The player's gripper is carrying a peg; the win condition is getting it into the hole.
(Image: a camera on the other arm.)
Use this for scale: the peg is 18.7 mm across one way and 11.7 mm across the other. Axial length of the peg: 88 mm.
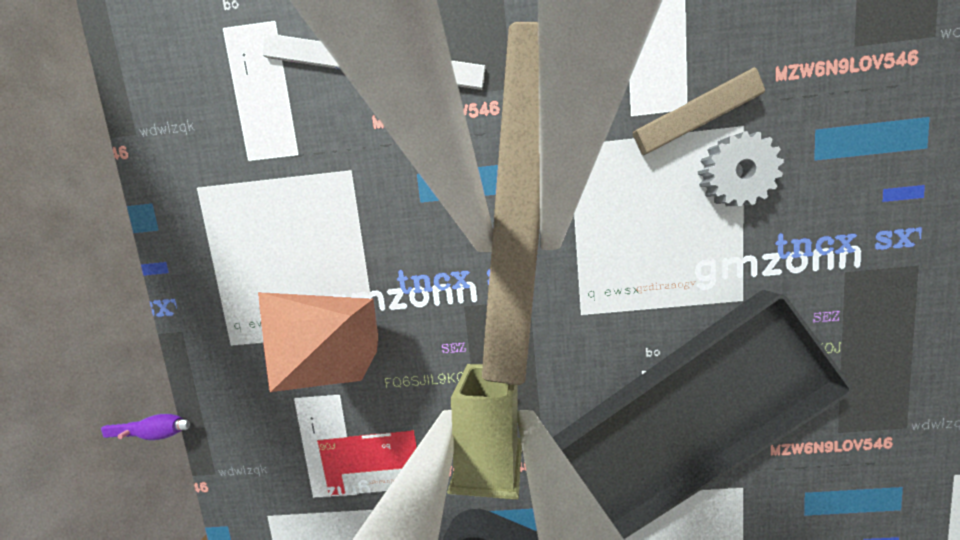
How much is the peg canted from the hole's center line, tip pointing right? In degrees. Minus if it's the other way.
-5
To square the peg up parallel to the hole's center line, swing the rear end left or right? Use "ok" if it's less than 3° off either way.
Left
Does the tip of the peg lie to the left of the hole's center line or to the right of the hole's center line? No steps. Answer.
Right
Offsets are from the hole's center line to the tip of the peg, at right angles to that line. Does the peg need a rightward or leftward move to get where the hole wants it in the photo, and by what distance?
Leftward, 5 mm
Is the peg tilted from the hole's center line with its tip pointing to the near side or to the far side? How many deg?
1° to the far side
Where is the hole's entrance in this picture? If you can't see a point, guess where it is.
(487, 380)
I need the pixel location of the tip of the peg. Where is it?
(505, 370)
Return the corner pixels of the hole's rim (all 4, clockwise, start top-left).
(471, 366), (511, 367), (506, 397), (458, 395)
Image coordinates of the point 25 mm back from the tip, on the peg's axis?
(512, 284)
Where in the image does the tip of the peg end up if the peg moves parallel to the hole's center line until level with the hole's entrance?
(505, 380)
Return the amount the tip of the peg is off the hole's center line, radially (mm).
5
